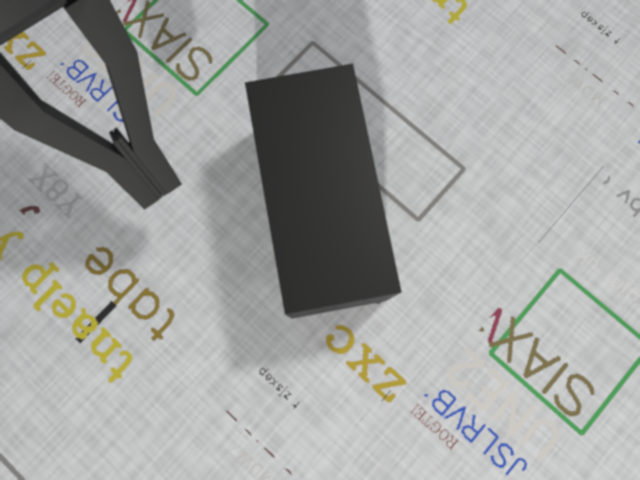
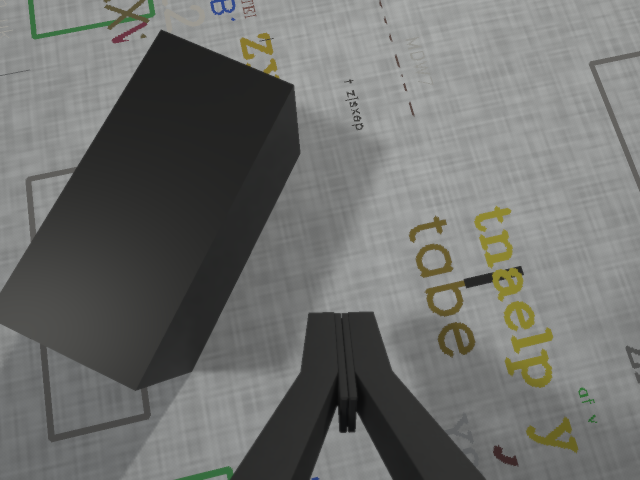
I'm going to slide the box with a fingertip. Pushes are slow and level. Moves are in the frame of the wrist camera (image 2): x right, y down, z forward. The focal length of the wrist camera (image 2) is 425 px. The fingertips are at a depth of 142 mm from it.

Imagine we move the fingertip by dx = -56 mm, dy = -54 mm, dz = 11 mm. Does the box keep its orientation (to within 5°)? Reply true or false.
false

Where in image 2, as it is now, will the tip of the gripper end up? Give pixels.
(184, 172)

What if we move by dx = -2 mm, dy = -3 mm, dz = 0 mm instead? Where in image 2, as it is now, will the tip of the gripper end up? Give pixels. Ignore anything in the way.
(333, 320)

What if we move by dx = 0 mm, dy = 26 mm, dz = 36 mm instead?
(336, 373)

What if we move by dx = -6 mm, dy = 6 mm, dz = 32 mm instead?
(321, 326)

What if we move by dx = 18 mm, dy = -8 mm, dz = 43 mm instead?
(376, 290)

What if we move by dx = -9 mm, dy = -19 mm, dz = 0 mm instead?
(315, 270)

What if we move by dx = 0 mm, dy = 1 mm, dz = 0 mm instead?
(340, 330)
